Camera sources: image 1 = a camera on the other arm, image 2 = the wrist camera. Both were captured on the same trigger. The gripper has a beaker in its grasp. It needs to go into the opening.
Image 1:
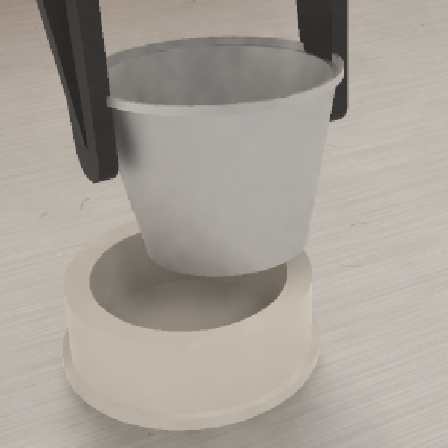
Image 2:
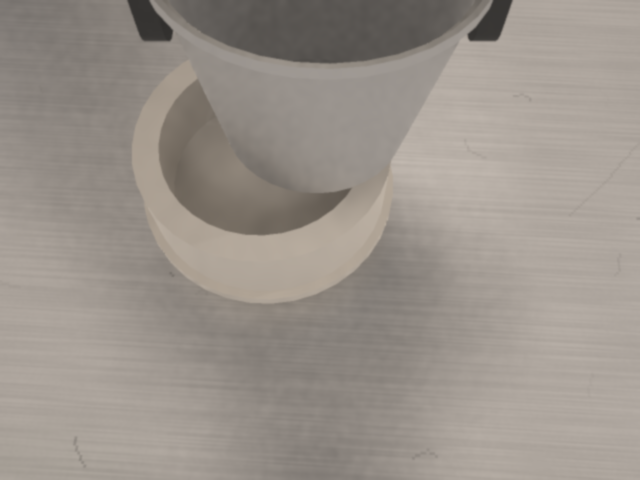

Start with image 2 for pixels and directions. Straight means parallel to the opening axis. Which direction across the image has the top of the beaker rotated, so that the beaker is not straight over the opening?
Right

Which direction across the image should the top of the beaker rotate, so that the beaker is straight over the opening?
Left

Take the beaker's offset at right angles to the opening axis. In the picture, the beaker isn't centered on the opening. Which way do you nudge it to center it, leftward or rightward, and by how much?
Leftward, 11.7 mm

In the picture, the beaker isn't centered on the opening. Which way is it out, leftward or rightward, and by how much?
Rightward, 11.7 mm

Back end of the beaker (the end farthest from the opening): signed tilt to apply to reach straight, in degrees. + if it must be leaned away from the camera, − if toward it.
-8°

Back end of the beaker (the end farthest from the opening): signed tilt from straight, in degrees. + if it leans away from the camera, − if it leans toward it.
8°

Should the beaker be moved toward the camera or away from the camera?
toward the camera

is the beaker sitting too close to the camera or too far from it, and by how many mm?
too far from the camera, 1.4 mm

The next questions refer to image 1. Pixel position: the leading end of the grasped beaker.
[228, 241]

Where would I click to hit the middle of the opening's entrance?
[190, 273]

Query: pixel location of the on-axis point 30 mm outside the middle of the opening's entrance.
[183, 160]

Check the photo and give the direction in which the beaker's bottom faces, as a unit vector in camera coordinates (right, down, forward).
[0.00, 0.91, 0.41]

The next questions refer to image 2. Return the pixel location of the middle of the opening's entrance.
[262, 140]

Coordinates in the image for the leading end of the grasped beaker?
[314, 121]

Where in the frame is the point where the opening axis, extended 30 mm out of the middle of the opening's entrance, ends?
[248, 49]

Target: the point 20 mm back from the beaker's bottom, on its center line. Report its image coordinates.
[317, 49]

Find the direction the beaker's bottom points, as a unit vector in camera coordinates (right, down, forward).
[-0.03, 0.52, 0.85]

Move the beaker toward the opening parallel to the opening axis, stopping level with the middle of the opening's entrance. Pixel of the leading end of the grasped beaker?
[314, 131]

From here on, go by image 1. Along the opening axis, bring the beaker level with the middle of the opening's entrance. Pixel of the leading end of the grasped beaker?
[228, 254]

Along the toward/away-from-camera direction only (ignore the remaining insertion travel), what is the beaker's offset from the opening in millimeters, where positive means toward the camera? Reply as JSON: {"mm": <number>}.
{"mm": -7.3}

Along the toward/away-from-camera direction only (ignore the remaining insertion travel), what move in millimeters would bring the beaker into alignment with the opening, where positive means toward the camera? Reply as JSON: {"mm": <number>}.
{"mm": 7.3}
